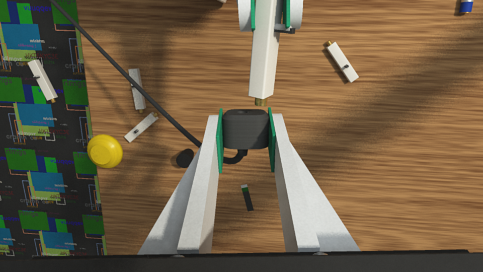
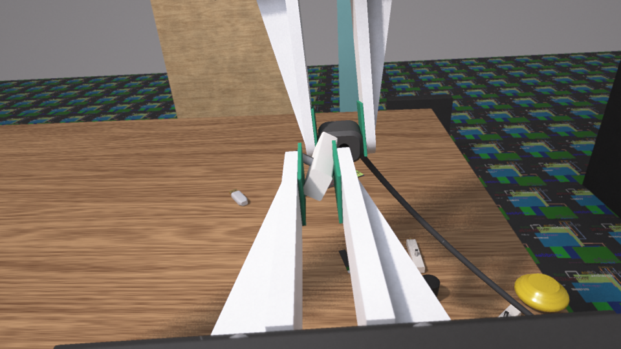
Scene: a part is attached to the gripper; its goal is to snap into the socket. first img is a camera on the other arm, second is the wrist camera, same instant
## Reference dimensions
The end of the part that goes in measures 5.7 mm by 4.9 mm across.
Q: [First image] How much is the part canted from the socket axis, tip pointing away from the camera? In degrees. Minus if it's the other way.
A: 7
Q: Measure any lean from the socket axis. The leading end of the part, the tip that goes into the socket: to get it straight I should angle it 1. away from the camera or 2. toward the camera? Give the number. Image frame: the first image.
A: 2
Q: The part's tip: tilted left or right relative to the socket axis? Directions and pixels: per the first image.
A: left
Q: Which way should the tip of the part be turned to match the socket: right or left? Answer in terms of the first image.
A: Right
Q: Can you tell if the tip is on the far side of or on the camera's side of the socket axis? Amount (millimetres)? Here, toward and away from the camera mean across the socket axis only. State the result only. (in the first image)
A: 6.6 mm to the camera's side
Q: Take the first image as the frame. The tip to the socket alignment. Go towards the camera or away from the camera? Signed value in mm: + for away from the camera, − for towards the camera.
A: 6.6
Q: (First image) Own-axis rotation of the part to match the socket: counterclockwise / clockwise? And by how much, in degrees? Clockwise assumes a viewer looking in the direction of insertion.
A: 28° counterclockwise
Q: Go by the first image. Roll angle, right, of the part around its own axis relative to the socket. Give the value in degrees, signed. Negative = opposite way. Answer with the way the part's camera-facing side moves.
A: -28
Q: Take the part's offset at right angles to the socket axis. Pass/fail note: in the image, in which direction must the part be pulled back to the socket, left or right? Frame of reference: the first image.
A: Left
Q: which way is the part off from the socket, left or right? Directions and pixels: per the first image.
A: right
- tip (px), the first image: (259, 104)
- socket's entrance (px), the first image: (242, 112)
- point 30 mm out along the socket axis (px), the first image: (241, 47)
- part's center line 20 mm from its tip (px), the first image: (264, 60)
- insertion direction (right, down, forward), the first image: [0.01, 0.96, 0.29]
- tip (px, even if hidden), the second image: (326, 141)
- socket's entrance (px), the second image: (344, 148)
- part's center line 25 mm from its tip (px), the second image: (322, 159)
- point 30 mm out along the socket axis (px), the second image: (348, 177)
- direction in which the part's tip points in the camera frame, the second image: [0.11, -0.37, 0.92]
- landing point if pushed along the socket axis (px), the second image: (326, 137)
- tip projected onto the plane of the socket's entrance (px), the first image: (259, 115)
